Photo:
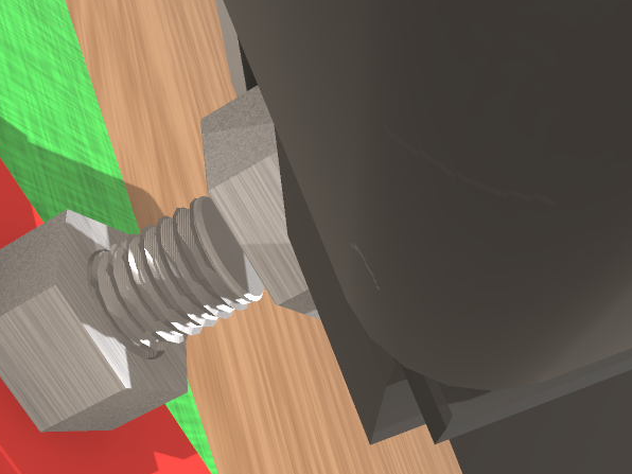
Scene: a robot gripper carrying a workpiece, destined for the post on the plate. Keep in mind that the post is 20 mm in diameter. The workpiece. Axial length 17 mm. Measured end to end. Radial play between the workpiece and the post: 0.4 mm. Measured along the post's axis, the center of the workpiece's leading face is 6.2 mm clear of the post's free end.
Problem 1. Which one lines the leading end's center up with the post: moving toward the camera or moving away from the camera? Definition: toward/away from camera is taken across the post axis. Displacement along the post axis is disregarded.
away
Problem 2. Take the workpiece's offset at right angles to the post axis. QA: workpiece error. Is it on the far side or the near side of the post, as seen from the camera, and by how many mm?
Near side, 1.1 mm
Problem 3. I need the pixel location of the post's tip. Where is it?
(234, 246)
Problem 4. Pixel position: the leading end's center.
(261, 224)
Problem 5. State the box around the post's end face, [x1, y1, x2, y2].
[201, 197, 263, 296]
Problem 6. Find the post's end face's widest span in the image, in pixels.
112 px
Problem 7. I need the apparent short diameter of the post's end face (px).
34 px
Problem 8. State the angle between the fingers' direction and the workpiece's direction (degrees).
68°
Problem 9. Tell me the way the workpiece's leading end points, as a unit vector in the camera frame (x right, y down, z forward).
[-0.87, 0.44, 0.23]
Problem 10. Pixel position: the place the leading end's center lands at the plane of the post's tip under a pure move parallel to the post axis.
(229, 242)
